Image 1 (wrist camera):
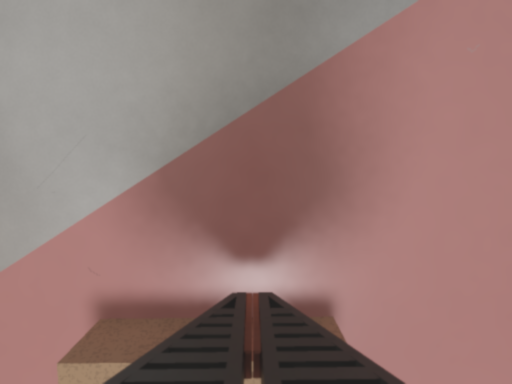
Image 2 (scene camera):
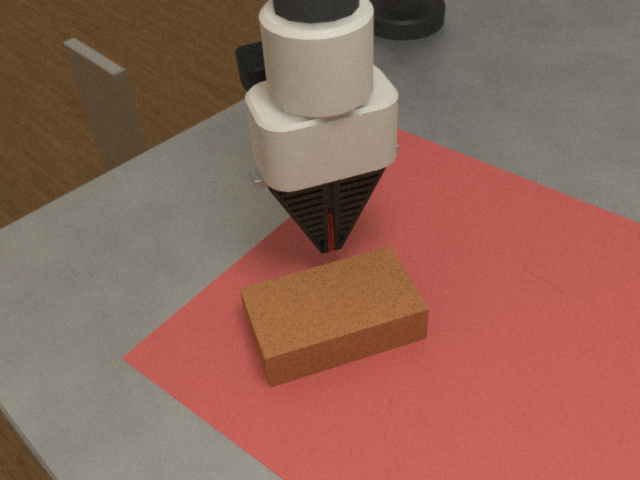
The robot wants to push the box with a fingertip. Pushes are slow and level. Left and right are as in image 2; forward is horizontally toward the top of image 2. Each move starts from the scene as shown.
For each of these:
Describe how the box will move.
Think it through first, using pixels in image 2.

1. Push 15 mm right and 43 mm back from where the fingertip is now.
Center of mass: [332, 313]
Path: [329, 247] to [353, 293]
Looking along the push, its line passes 16 mm left of the center of mass.
Pushing on the left turns it clockwise.
Answer: It slides, and turns clockwise by about 15° (seen from above).

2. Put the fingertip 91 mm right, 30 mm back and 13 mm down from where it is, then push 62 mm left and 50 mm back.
Center of mass: [332, 313]
Path: [468, 288] to [378, 352]
Looking along the push, its line passes 39 mm left of the center of mass.
Pushing on the left turns it clockwise.
Answer: It slides, and turns clockwise by about 30° (seen from above).

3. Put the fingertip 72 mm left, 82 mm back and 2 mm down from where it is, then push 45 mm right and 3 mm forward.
Center of mass: [332, 313]
Path: [212, 348] to [286, 341]
Looking along the push, its line passes 25 mm right of the center of mass.
Pushing on the right turns it counterclockwise.
Answer: It slides, and turns counterclockwise by about 10° (seen from above).
